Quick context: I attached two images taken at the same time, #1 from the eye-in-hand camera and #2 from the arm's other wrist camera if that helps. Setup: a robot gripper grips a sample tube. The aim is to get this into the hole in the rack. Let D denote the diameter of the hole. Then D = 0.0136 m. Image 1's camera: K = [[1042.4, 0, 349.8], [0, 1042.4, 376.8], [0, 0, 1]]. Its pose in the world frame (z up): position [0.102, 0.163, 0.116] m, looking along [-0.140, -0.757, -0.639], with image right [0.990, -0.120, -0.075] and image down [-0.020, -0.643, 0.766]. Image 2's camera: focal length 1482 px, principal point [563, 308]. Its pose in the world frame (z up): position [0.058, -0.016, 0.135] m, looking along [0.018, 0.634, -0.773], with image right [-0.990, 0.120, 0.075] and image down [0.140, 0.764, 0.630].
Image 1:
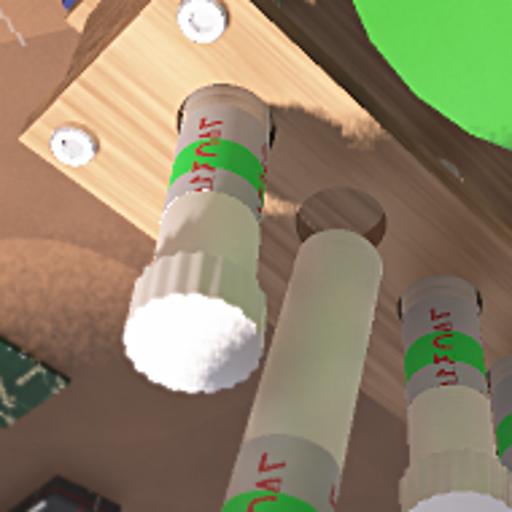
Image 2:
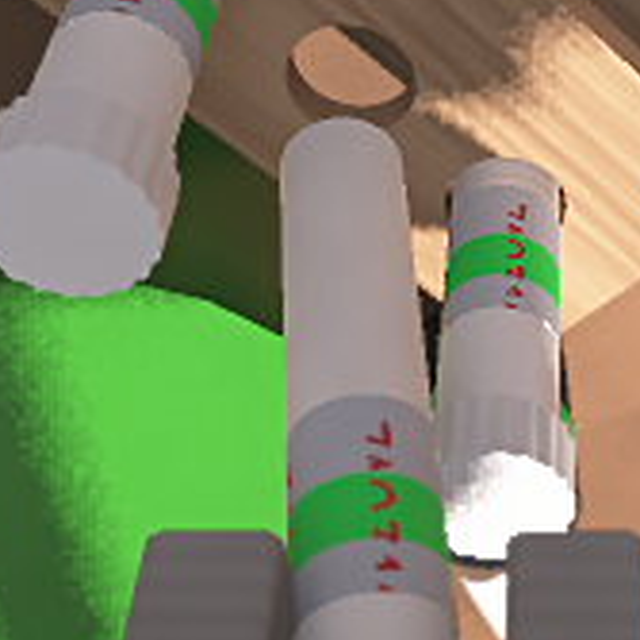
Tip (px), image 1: [340, 259]
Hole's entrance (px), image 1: [341, 224]
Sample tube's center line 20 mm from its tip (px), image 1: [316, 360]
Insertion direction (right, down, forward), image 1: [0.00, -0.72, 0.69]
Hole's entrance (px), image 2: [350, 81]
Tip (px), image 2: [341, 162]
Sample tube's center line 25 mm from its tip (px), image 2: [353, 336]
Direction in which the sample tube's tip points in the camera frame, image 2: [-0.15, -0.68, 0.72]
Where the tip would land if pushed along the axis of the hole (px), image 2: [352, 98]
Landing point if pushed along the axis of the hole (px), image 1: [341, 212]
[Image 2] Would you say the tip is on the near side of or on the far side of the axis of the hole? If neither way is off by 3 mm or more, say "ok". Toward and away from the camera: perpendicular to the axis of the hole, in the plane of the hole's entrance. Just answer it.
ok
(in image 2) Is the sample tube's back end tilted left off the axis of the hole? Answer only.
No
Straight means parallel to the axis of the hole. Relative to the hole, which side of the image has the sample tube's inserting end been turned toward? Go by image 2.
Left
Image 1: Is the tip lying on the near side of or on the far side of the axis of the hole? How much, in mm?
Near side, 2 mm
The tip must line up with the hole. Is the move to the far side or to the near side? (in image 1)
Far side
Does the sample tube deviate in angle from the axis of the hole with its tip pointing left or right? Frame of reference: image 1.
Right
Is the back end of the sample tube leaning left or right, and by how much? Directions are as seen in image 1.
Left, 9°
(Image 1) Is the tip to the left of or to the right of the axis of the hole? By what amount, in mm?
0 mm
